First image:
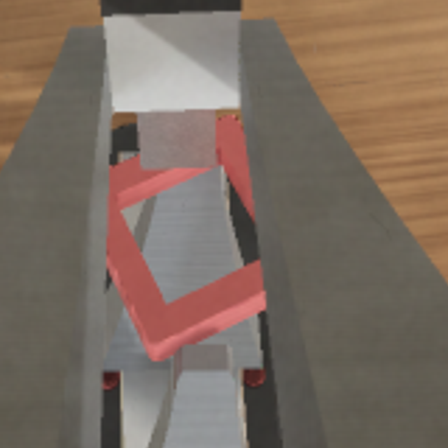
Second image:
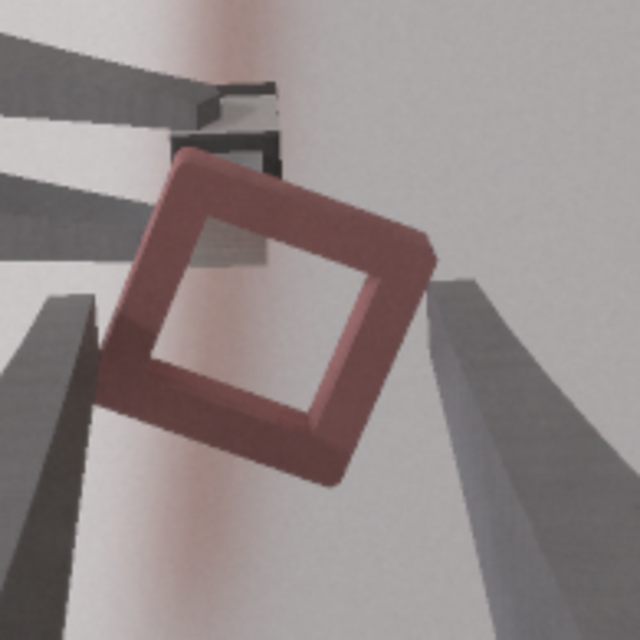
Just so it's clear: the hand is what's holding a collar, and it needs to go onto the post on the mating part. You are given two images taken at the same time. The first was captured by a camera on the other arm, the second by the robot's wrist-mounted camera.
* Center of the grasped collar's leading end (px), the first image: [195, 221]
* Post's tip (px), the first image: [177, 135]
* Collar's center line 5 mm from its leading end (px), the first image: [195, 238]
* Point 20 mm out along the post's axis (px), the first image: [180, 214]
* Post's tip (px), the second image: [227, 230]
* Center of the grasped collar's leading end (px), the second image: [258, 306]
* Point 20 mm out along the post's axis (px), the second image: [226, 294]
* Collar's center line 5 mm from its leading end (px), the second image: [260, 327]
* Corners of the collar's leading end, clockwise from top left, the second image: [180, 141], [433, 234], [332, 464], [87, 377]
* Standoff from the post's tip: 28.3 mm
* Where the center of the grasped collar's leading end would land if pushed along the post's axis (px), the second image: [253, 213]
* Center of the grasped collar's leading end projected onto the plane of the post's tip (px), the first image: [191, 111]
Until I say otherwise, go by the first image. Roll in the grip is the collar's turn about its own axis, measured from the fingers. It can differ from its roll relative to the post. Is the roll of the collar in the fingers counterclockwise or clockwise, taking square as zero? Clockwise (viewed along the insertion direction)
Clockwise
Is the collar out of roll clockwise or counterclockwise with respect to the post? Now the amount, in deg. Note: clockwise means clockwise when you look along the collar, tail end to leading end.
24.0 degrees clockwise
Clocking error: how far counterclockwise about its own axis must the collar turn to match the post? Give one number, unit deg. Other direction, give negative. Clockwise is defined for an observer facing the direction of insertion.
24.0
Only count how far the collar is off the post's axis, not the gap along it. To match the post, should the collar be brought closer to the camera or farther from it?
Closer
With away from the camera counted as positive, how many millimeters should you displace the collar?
-3.3 mm
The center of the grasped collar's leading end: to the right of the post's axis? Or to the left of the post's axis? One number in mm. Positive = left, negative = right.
-1.9
